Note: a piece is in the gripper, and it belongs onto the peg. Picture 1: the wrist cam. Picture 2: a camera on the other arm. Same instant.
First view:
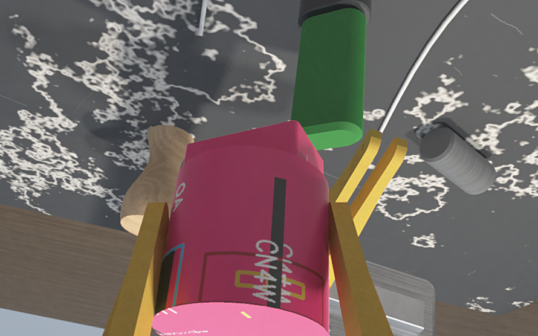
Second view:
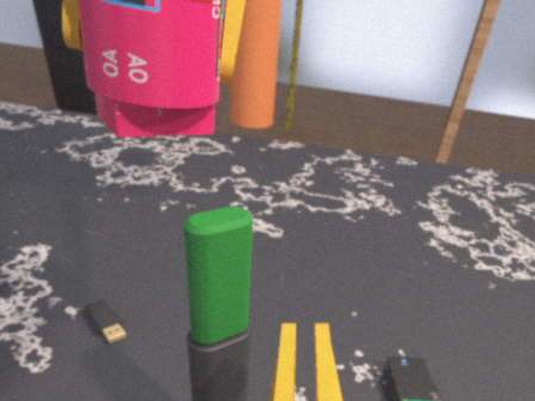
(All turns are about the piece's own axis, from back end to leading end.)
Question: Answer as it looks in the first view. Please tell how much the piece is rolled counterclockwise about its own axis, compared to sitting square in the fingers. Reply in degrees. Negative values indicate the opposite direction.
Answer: 26
